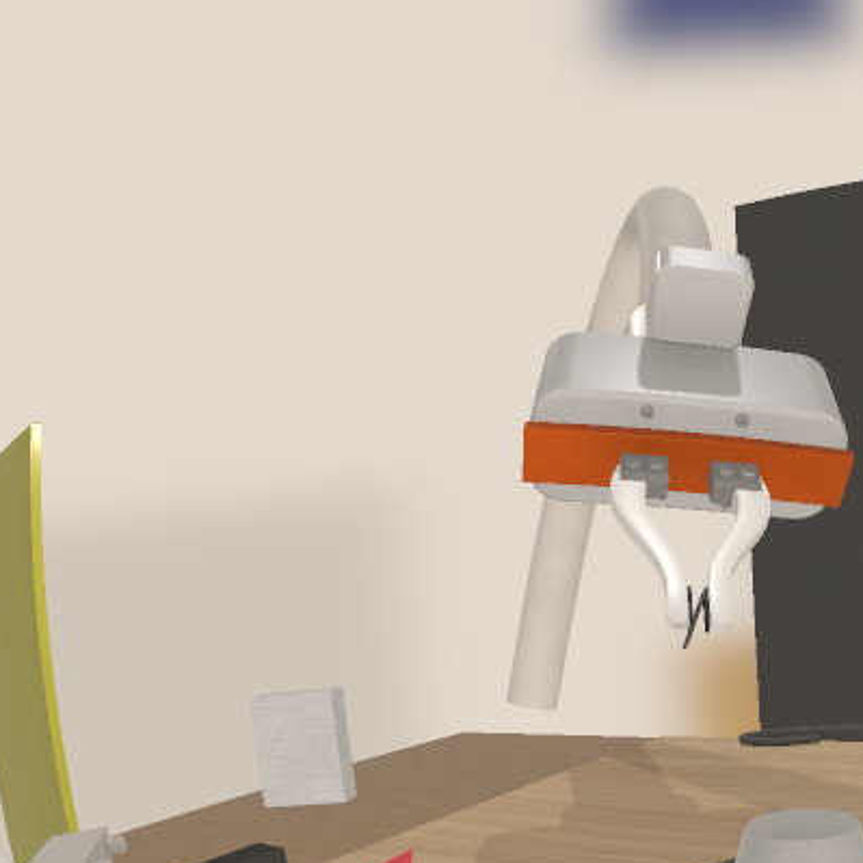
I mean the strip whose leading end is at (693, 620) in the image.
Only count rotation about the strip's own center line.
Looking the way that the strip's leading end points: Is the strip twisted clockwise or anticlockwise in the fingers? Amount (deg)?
anticlockwise, 15.6°
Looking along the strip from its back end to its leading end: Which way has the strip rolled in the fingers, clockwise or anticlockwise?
anticlockwise
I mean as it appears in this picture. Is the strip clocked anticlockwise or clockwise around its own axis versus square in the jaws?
clockwise
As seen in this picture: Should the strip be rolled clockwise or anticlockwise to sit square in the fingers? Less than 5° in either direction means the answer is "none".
anticlockwise
